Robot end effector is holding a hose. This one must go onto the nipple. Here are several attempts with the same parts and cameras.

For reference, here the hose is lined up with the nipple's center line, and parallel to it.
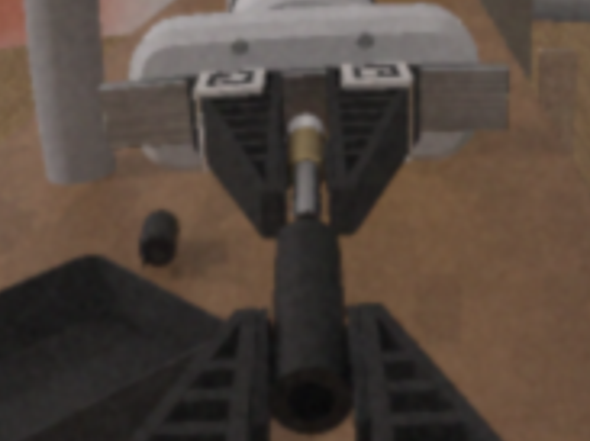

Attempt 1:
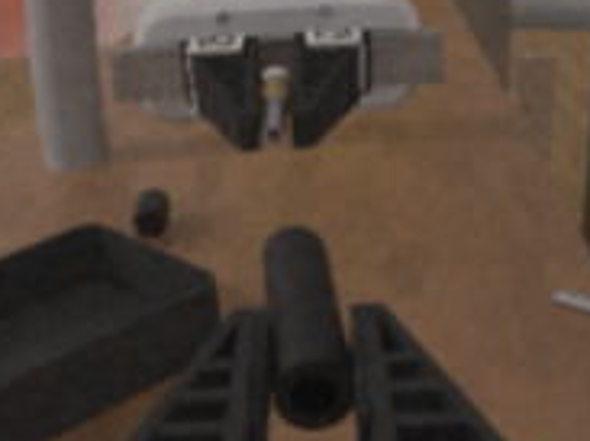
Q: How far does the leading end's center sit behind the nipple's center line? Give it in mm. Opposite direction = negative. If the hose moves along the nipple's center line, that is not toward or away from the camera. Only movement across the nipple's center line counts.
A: -0.5
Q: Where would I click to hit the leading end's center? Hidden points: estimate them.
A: (294,255)
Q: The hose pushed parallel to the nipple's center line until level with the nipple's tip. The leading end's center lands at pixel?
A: (291,133)

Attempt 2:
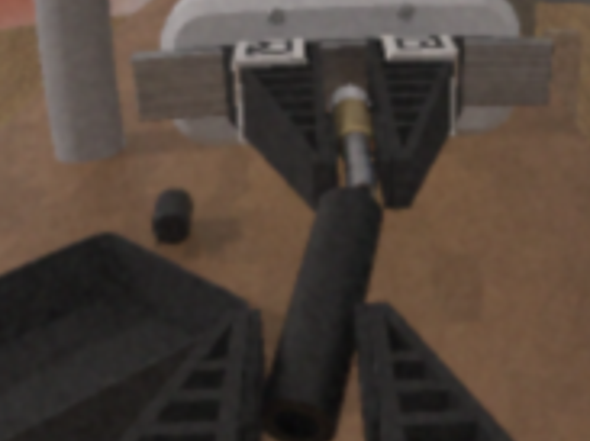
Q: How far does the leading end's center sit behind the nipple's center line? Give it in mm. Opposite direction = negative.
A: -1.1
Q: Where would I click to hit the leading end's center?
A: (351,211)
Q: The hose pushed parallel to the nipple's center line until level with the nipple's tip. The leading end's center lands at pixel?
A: (348,190)

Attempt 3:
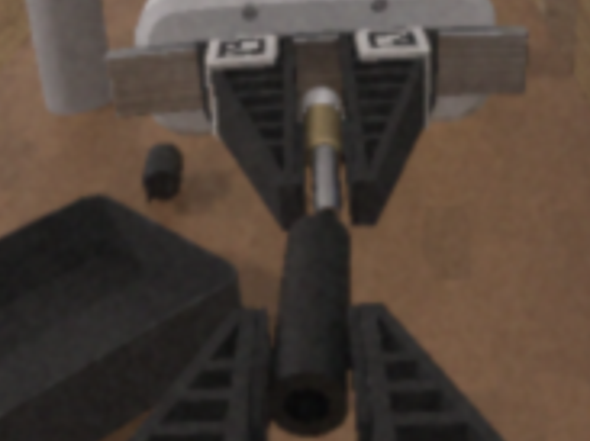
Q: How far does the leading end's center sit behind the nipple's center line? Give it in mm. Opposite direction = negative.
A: 0.1
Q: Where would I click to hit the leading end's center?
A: (319,241)
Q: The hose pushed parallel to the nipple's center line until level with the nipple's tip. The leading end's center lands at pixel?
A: (318,217)

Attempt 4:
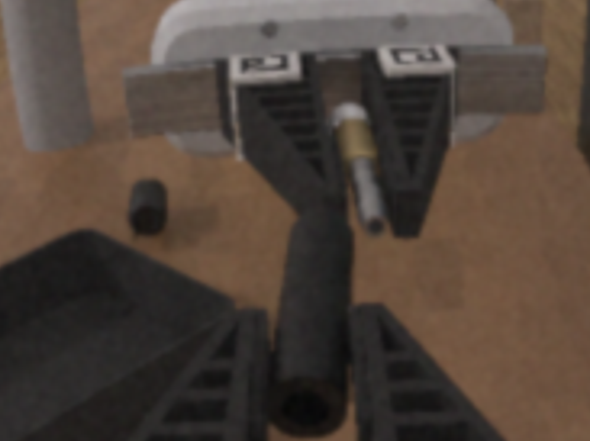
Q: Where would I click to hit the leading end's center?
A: (321,237)
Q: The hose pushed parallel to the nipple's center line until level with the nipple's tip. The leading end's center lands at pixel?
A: (320,227)

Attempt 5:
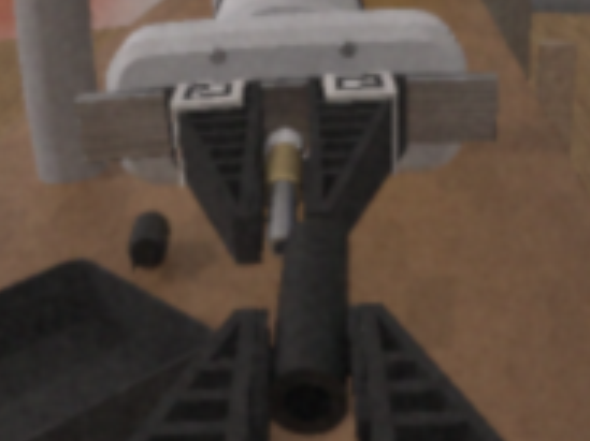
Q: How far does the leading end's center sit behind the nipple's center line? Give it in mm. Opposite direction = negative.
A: -1.3
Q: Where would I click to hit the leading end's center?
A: (317,245)
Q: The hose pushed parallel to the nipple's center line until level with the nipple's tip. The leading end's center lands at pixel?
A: (317,241)
